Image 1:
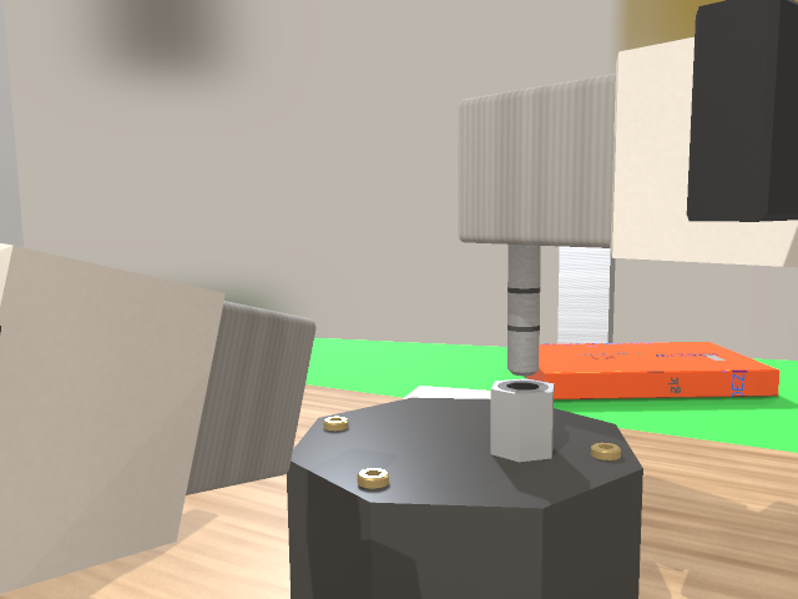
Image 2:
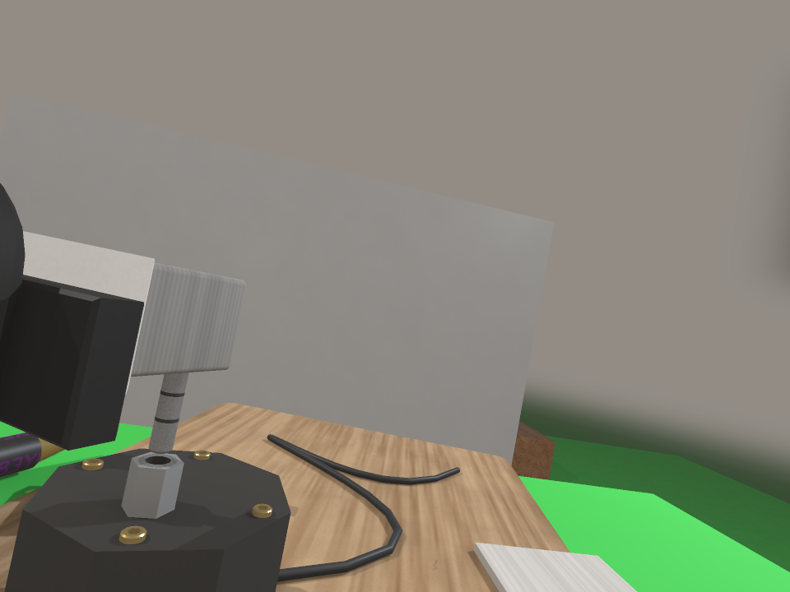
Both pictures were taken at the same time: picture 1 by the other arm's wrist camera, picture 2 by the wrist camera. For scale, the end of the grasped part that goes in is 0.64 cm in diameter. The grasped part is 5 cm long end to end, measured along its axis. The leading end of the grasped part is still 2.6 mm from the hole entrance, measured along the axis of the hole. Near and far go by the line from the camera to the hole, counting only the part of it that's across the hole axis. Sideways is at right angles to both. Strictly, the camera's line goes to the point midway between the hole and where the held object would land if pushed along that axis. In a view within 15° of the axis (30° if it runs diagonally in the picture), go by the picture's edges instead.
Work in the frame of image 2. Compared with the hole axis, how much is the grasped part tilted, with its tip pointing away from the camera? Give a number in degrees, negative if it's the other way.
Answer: 0
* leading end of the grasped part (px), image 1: (523, 373)
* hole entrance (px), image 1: (522, 386)
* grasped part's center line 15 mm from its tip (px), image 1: (523, 299)
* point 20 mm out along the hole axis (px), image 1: (524, 287)
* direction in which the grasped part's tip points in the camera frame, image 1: [0.01, 0.99, 0.13]
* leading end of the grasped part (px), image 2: (160, 451)
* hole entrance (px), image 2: (158, 460)
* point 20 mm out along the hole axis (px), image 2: (172, 391)
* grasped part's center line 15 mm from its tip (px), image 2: (171, 399)
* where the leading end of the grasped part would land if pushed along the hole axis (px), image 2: (158, 460)
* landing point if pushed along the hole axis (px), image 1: (522, 386)
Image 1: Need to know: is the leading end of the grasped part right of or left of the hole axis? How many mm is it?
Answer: 0.0 mm
